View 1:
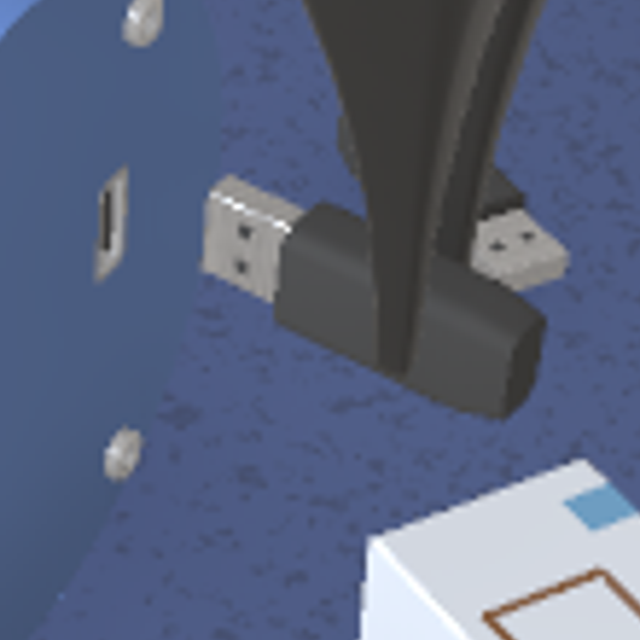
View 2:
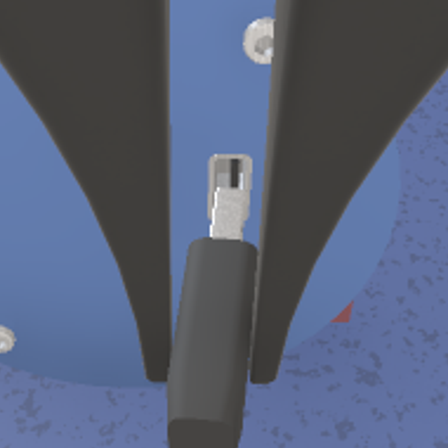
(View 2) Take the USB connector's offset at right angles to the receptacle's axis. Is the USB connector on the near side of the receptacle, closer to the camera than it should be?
Yes
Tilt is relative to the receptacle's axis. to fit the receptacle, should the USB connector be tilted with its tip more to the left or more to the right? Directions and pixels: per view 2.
left
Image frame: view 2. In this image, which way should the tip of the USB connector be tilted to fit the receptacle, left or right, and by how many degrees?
Left, 5 degrees
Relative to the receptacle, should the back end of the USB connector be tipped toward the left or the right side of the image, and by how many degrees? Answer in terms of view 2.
Toward the right side, 5 degrees
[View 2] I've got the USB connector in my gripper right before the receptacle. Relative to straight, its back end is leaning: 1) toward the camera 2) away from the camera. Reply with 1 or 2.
2
